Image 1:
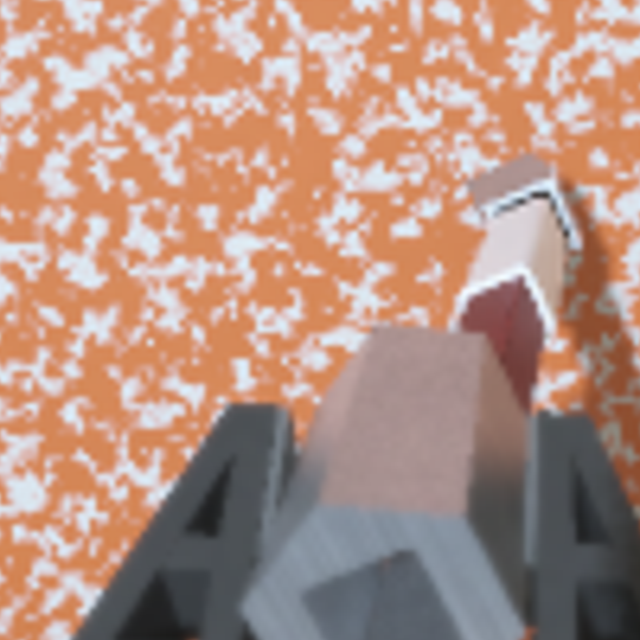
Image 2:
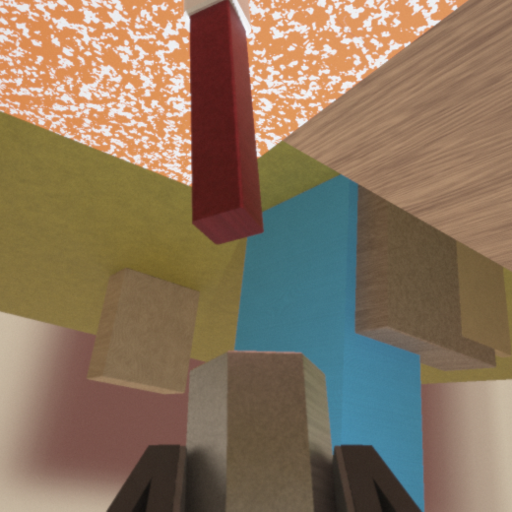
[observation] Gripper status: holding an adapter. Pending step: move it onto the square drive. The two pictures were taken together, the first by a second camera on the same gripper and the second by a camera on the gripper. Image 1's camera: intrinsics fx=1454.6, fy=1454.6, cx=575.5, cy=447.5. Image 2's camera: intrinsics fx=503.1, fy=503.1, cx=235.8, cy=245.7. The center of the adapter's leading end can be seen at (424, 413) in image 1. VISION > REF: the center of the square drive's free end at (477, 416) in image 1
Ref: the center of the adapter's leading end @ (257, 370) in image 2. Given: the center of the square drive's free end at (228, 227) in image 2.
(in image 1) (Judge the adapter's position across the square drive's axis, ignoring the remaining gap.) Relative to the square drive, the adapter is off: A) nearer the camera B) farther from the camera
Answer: A
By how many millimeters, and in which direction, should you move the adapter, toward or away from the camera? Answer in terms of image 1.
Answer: 6.2 mm away from the camera
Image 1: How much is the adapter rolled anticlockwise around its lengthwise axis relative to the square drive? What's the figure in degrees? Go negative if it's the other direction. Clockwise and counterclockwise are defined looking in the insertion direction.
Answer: +1
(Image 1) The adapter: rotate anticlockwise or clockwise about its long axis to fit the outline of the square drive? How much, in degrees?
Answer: 1° clockwise
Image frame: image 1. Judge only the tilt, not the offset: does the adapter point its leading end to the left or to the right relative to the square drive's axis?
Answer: left
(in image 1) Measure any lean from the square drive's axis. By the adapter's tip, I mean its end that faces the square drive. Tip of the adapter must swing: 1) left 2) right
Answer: 2
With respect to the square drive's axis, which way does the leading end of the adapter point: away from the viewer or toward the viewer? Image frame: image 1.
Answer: toward
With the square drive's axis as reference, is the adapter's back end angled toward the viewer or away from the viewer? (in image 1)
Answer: away
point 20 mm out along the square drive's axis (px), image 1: (460, 474)
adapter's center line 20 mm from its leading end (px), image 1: (408, 495)
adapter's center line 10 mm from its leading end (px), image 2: (259, 435)
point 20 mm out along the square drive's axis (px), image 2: (234, 342)
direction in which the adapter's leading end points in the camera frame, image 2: [0.00, -0.85, 0.52]
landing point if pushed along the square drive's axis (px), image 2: (249, 247)
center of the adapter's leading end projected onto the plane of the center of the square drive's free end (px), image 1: (448, 354)
